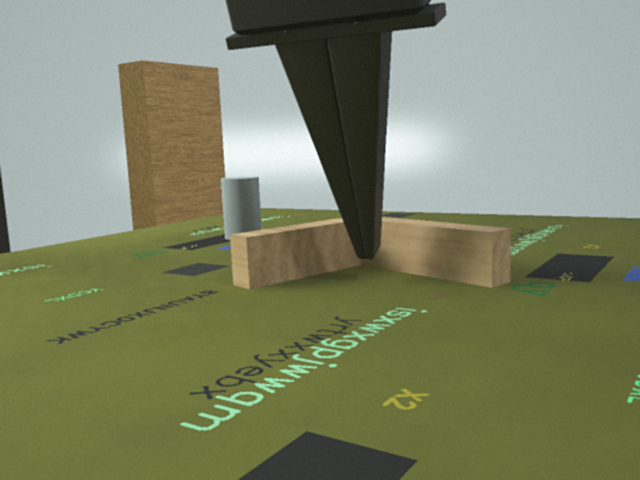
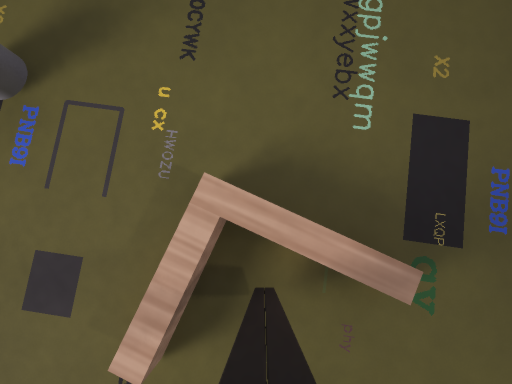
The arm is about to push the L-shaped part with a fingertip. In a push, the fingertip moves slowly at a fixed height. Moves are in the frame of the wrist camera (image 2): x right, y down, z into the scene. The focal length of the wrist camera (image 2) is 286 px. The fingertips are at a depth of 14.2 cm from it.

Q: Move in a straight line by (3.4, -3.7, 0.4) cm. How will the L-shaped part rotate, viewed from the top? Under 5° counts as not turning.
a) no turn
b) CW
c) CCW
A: c

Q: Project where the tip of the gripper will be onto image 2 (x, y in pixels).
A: (330, 223)
